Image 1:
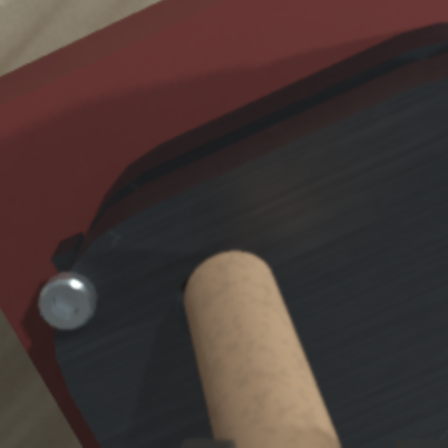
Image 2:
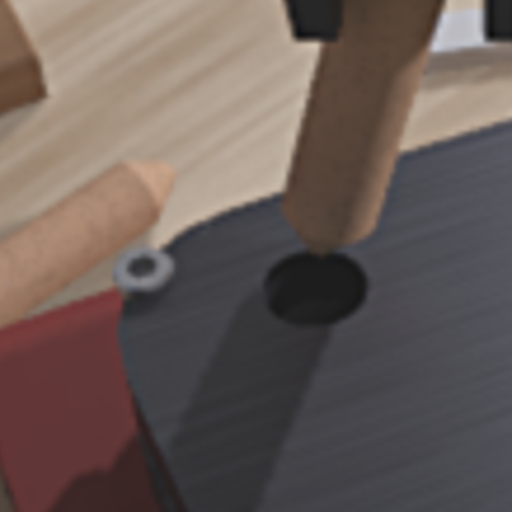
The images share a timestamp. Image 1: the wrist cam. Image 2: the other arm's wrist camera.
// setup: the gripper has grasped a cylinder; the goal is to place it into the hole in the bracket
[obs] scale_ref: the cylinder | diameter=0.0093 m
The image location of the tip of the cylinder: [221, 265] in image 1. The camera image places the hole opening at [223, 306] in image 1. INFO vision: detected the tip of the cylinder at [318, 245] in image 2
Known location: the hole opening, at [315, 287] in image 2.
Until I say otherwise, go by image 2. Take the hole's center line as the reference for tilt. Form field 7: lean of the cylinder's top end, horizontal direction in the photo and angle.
Right, 14.1°

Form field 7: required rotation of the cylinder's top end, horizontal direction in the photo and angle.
Left, 14.1°

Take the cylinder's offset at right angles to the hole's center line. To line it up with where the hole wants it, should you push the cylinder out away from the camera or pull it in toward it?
Pull in

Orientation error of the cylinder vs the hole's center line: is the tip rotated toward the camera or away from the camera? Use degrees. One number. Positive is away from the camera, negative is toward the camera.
2.8
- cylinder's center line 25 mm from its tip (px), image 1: [268, 419]
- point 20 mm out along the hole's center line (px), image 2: [300, 135]
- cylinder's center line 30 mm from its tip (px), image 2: [383, 19]
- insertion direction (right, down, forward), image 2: [0.03, 0.48, 0.87]
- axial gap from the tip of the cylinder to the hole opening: 0.4 mm
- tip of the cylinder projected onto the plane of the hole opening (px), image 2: [318, 249]
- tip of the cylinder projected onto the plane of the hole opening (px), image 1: [221, 263]
